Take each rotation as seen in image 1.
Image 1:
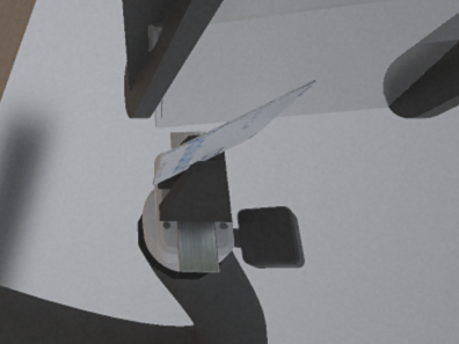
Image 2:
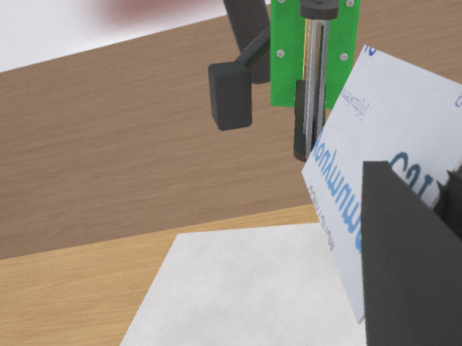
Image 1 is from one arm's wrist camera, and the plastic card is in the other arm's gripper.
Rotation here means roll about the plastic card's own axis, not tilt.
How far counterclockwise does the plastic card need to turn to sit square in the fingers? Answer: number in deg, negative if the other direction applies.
-26

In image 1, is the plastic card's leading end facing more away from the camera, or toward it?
Toward

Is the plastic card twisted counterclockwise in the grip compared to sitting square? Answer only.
Yes

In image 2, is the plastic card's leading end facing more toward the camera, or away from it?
Away
